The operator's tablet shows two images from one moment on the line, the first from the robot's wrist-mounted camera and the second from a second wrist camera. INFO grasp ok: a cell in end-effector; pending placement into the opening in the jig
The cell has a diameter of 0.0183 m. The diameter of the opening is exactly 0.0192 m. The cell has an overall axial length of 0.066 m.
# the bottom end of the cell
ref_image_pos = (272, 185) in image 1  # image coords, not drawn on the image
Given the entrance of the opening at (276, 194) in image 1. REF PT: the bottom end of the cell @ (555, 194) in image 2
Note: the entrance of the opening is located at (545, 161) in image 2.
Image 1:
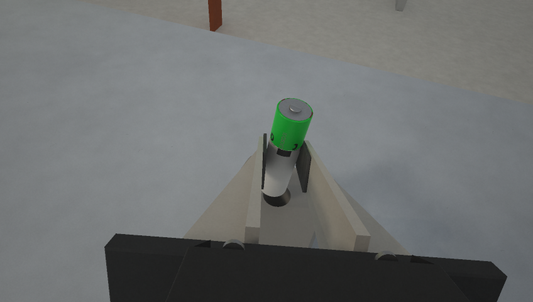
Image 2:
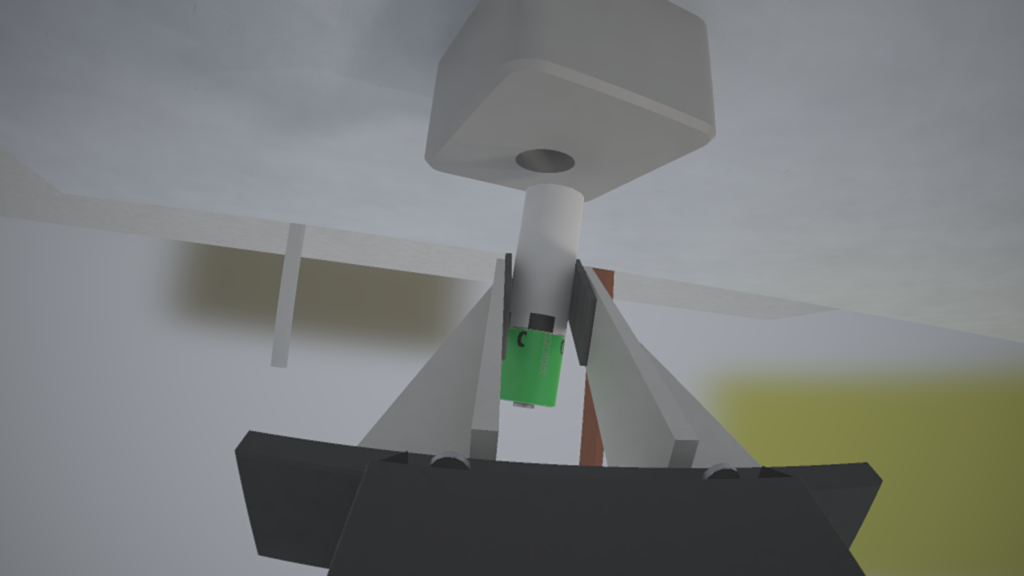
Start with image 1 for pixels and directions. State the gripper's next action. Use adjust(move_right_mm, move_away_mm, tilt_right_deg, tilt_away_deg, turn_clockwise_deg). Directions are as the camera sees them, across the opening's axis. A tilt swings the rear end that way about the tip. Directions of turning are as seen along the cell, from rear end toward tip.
adjust(3.7, 0.8, -5, 0, 0)
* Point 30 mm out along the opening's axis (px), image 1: (281, 166)
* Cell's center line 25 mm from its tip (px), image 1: (279, 161)
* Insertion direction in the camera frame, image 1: [-0.07, 0.68, 0.73]
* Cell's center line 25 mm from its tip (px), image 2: (544, 270)
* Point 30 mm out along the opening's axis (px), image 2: (539, 252)
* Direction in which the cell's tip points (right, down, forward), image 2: [0.15, -0.97, 0.20]
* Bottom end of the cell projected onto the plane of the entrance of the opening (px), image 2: (556, 162)
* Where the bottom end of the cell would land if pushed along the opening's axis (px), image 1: (271, 194)
